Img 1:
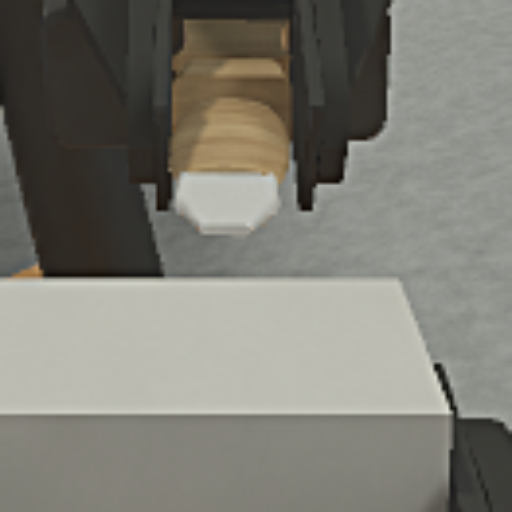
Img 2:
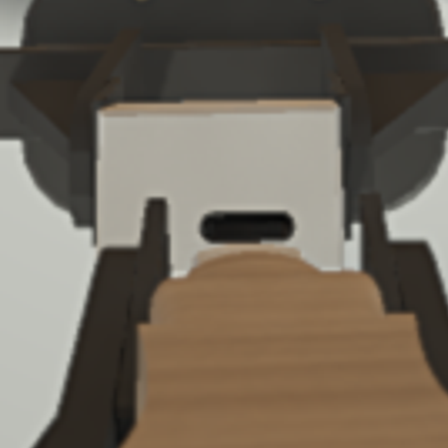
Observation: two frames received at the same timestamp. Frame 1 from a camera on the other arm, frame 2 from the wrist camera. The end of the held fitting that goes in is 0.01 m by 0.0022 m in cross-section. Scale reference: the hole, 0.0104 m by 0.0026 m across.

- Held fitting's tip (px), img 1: [225, 230]
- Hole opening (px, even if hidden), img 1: [233, 347]
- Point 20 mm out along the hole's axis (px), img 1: [224, 225]
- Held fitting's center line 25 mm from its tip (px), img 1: [230, 133]
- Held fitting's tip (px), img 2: [245, 249]
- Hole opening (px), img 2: [247, 226]
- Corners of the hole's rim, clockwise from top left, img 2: [203, 215], [290, 213], [291, 238], [203, 240]
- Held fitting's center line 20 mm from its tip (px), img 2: [257, 304]
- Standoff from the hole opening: 23 mm
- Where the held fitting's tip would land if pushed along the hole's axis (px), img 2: [248, 210]
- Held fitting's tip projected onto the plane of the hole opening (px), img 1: [236, 370]

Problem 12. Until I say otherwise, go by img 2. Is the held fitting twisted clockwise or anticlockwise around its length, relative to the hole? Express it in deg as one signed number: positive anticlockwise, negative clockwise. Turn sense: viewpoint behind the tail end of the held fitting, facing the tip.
0

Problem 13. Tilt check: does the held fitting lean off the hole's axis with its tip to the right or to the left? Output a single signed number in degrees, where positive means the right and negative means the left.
-3

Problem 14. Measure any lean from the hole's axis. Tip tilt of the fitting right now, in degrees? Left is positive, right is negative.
+3°

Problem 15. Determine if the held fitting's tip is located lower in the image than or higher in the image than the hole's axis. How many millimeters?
2 mm higher

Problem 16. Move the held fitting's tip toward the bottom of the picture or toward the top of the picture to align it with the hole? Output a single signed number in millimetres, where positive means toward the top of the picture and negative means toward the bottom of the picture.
-2

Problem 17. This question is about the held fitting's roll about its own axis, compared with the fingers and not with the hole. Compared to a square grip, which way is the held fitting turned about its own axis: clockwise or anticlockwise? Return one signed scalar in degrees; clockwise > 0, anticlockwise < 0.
0
